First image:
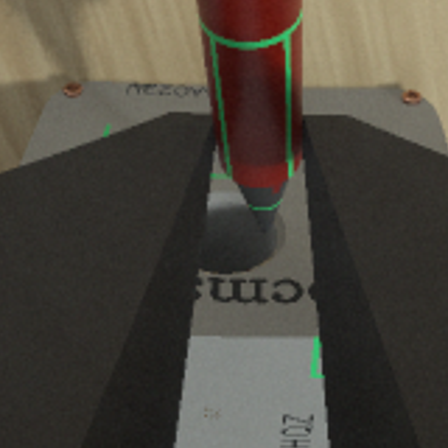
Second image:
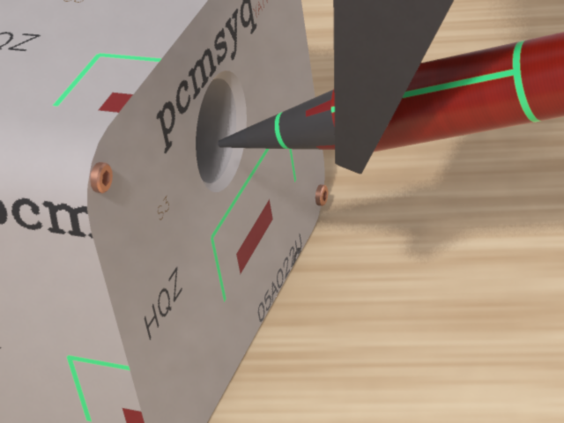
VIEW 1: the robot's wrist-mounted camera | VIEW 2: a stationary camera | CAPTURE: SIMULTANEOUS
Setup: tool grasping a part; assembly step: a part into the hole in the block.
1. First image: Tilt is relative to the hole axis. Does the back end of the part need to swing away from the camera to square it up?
Yes

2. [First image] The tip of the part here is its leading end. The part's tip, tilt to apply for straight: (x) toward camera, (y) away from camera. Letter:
x

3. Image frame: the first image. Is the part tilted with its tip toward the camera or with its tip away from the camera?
It's tilted 17° with its tip away from the camera.

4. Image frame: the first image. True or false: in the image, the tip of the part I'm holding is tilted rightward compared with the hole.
True

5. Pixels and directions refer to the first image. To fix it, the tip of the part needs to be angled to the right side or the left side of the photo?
It needs to be angled to the left side.

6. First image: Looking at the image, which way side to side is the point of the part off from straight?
Right

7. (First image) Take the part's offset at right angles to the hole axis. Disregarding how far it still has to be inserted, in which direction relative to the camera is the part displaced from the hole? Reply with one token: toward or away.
toward

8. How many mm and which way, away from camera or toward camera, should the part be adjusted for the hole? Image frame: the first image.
3.1 mm away from the camera.

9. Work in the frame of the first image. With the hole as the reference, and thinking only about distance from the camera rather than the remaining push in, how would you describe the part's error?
Closer to the camera than the target

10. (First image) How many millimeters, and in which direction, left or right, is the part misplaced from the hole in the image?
7.6 mm, right

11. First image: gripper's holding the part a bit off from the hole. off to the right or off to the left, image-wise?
to the right
